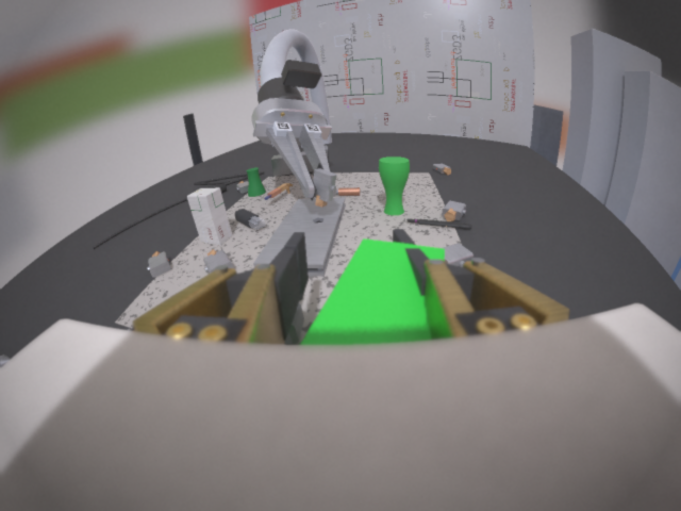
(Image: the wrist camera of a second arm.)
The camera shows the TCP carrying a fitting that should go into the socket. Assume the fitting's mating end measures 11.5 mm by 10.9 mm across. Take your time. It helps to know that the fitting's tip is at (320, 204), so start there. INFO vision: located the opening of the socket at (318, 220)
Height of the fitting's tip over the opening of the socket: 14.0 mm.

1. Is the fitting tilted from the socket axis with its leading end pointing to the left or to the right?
Left

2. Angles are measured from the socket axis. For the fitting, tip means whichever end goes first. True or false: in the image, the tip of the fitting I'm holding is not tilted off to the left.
False

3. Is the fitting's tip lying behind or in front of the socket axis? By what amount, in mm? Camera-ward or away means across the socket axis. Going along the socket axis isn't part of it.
Unclear from this view: somewhere between 1.0 mm behind and 12.0 mm behind. A closer look or another angle would help.

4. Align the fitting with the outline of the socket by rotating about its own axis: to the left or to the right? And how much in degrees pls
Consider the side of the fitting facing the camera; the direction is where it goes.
Unclear from this view: probably between 5° left and 36° right. A closer look or another angle would help.
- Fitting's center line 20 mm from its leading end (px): (323, 184)
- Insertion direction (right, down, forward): [0.07, 0.84, 0.54]
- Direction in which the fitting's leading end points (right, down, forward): [-0.17, 0.83, 0.53]
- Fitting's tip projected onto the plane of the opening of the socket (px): (322, 218)
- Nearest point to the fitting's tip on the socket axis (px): (316, 206)
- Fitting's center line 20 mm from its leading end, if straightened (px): (318, 184)
